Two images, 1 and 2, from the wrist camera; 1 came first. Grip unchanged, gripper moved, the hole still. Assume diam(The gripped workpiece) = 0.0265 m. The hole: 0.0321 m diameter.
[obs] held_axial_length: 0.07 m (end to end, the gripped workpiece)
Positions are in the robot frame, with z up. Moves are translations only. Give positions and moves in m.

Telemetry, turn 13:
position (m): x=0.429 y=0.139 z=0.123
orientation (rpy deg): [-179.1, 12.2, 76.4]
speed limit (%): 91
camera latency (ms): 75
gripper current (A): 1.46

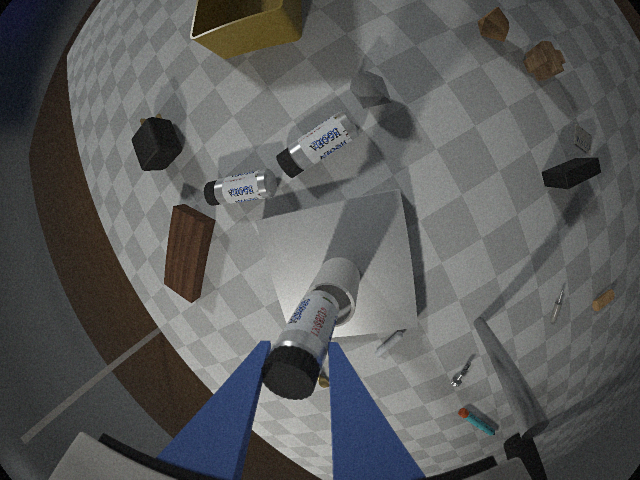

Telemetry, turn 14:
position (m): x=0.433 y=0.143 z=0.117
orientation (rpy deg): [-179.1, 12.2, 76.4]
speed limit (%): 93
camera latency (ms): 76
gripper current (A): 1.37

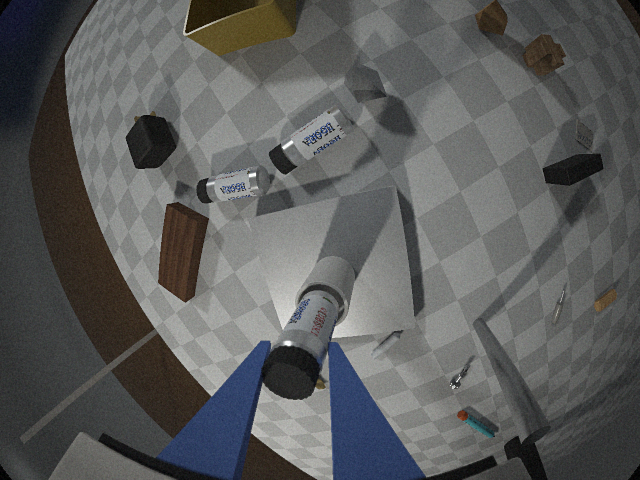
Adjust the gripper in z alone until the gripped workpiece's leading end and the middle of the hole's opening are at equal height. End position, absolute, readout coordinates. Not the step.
x=0.433 y=0.143 z=0.114

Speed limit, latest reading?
93%
